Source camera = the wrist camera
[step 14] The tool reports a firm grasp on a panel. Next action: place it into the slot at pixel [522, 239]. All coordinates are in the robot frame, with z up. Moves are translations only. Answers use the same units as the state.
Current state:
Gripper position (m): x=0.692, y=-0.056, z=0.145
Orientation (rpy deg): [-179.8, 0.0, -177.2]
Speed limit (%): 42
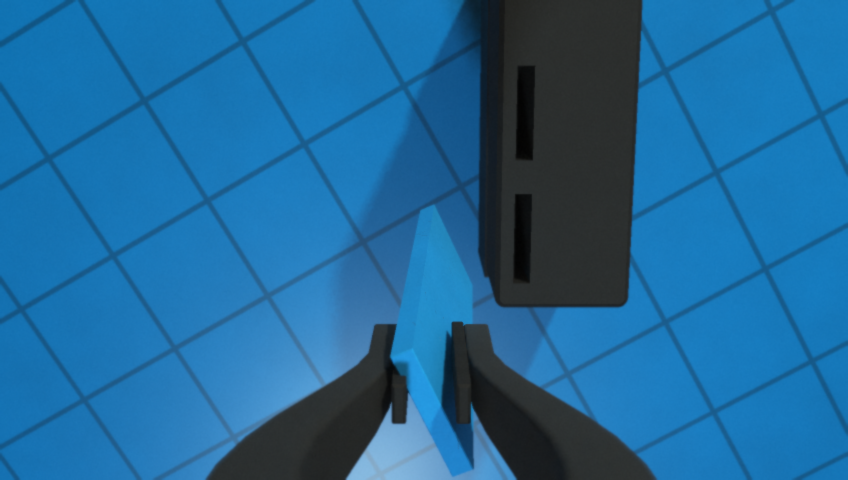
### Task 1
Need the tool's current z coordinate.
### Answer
0.145

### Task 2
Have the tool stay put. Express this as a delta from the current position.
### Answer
x=0.000, y=0.000, z=0.000

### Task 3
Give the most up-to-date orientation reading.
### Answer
[-179.8, 0.0, -177.2]
